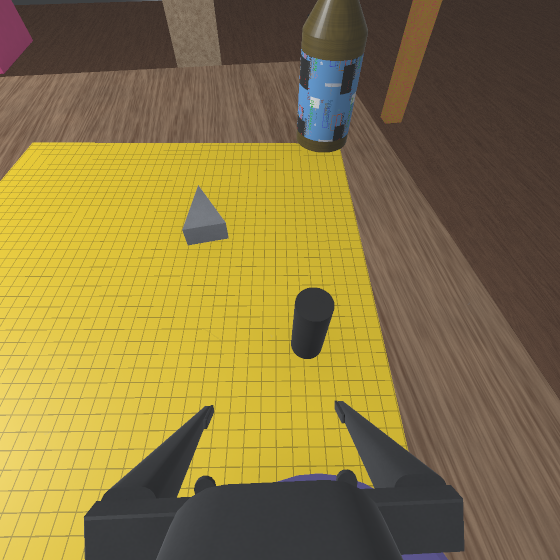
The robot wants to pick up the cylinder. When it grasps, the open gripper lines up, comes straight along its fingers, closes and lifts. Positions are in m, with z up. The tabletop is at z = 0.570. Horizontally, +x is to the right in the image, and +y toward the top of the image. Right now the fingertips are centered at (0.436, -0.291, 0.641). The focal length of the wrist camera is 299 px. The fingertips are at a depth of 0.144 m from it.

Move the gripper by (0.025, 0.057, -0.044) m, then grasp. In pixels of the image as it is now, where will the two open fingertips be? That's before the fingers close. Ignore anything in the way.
(270, 336) and (351, 334)

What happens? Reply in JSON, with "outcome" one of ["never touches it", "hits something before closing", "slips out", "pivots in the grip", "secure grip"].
{"outcome": "secure grip"}
